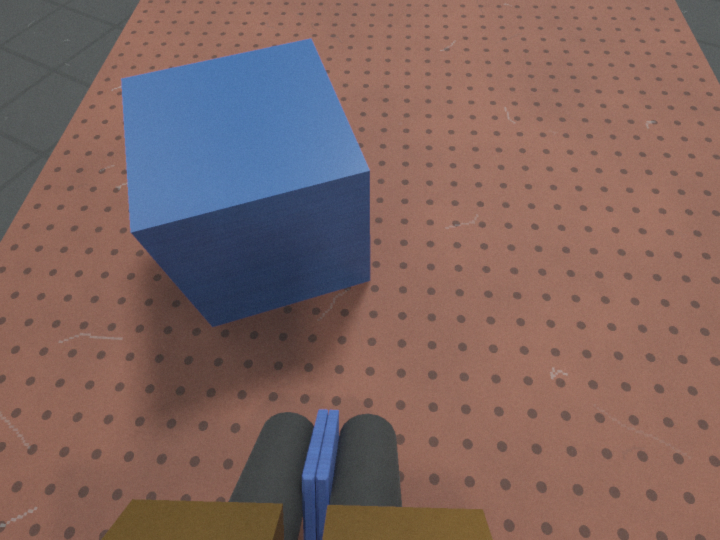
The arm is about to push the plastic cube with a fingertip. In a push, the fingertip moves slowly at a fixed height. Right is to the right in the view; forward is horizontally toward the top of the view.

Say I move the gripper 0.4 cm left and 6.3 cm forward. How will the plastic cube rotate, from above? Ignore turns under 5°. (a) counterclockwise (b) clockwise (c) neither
a
